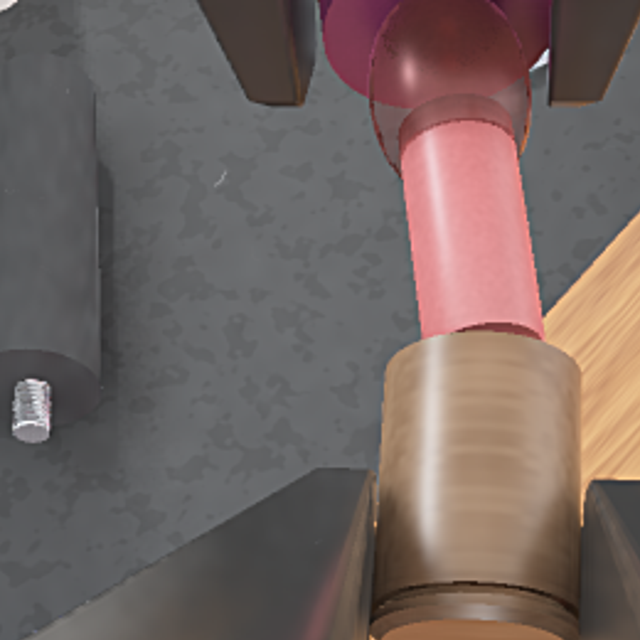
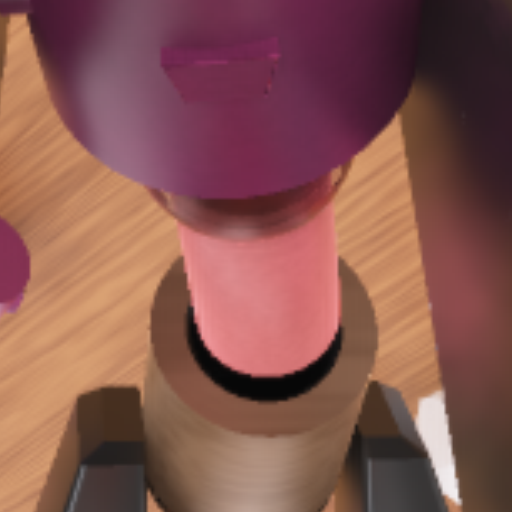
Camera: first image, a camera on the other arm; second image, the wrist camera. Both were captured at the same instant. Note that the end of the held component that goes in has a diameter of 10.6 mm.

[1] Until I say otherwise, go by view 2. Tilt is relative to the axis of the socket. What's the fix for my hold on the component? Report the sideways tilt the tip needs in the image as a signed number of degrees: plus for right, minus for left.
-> -9°
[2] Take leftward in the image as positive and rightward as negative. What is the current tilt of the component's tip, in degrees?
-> -9°
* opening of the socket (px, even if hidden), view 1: [483, 379]
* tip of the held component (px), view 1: [485, 352]
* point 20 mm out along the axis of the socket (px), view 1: [490, 180]
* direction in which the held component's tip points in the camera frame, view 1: [0.10, 0.93, -0.35]
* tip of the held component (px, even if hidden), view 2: [268, 312]
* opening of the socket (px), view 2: [263, 327]
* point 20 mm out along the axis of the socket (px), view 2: [290, 193]
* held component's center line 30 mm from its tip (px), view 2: [236, 80]
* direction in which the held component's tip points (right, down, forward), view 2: [0.12, 0.61, 0.79]
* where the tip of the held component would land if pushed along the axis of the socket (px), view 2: [265, 327]
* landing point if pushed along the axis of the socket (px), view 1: [484, 379]
